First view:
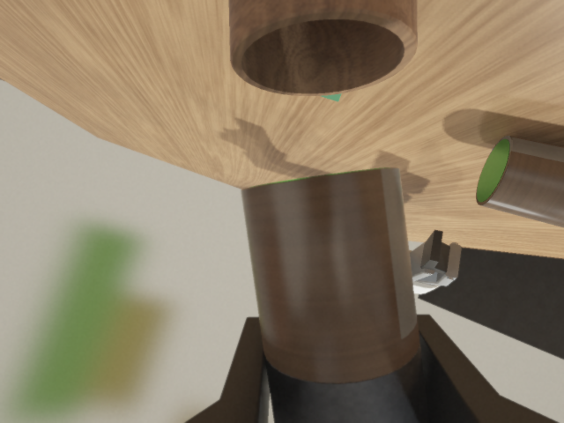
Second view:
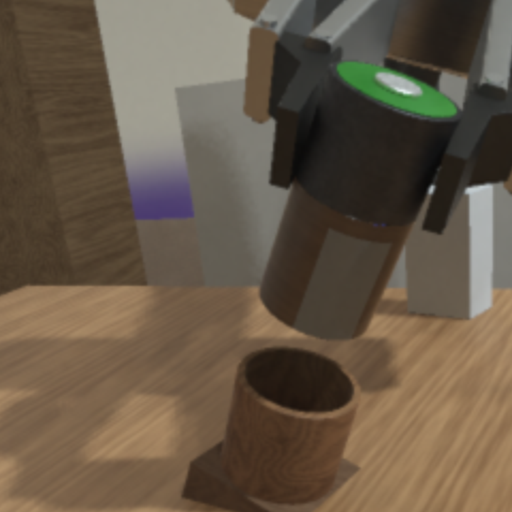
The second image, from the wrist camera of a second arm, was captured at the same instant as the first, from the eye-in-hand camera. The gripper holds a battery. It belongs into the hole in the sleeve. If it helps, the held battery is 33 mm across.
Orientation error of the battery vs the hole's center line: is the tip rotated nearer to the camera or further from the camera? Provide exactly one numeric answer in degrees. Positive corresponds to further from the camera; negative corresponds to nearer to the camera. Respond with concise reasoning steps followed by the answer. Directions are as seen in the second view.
If it were straight, the battery would be seen about 64° from end-on
It's seen about 61° from end-on
Its tail end leans 64 - 61 = 3° nearer to the camera, so its tip points further from the camera
=> +3

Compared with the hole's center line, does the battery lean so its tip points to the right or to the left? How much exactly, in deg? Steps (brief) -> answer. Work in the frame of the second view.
Tip at [314, 306]
50 mm back along its center line: [379, 134]
If it were straight, that would be at [358, 125]
The difference has a component of 22.3 px to the right
At about 4.11 px/mm, that's 22.3 / 4.11 = 5.4 mm
Its tail end leans asin(5.4 / 50) = 6° that way, so its tip points to the left
=> 6° left

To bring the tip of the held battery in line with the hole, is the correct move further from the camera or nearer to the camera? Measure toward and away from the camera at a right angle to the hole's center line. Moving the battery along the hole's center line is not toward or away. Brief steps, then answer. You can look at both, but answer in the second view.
The second view: tip at [314, 306], hole at [299, 379]
The first view: tip at [317, 178], hole at [320, 65]
Let g be the gap along the axis, d the offset away from the second view's camera, and s the offset to the right in the second view
s ≈ -1.0 mm
In the second view it looks 21.1 mm out along the axis: 0.85 g + 0.52 d = 21.1
In the first view it looks 21.8 mm out along the axis: 0.92 g - 0.4 d - 0.01 s = 21.8
Solving: g = 24.2 mm, d = 1.1 mm
=> Nearer

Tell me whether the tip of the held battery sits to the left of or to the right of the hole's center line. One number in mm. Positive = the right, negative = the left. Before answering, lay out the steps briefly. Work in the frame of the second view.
Tip at [314, 306], hole at [299, 379]
Gap along the axis ≈ 24.2 mm
Pushed straight in, it lands at [296, 377]
Its miss has a component of 3.4 px to the left
Scale that way ≈ 3.31 px/mm
Offset = 3.4 / 3.31 = 1.0 mm
=> -1.0
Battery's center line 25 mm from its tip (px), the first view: [332, 292]
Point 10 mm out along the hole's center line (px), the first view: [321, 112]
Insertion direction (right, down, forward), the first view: [-0.02, -1.00, -0.02]
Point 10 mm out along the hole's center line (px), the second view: [306, 351]
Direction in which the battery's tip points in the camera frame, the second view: [-0.28, 0.72, 0.64]
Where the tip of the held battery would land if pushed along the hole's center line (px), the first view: [315, 64]
